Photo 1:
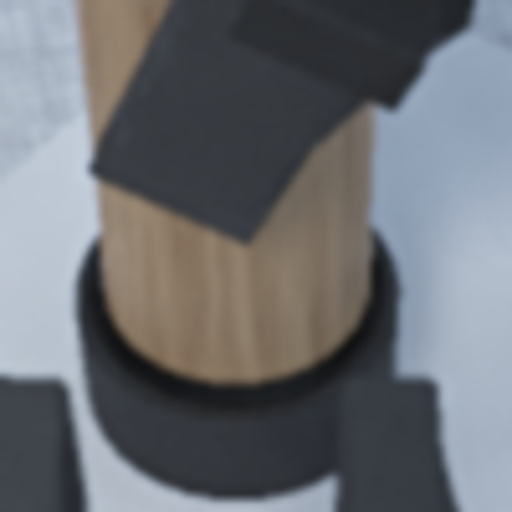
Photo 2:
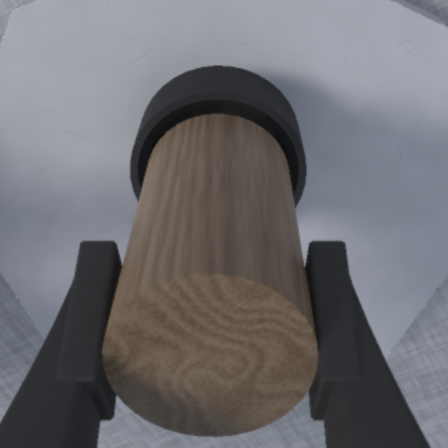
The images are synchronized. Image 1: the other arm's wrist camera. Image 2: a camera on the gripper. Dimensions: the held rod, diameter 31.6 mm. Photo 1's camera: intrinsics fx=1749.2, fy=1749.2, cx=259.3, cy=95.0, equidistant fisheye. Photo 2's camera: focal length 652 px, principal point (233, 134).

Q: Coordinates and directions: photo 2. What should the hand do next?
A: It's lined up and straight, so guide it straight in.
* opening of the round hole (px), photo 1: (236, 289)
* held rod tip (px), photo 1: (237, 277)
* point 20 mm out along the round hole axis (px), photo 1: (233, 173)
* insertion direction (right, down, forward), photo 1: [0.01, 0.73, 0.68]
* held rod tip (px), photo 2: (218, 179)
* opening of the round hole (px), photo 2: (218, 174)
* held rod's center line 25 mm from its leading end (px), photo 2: (215, 244)
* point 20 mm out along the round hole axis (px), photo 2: (216, 223)
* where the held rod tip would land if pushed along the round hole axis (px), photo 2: (218, 174)
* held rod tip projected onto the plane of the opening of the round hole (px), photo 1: (237, 289)
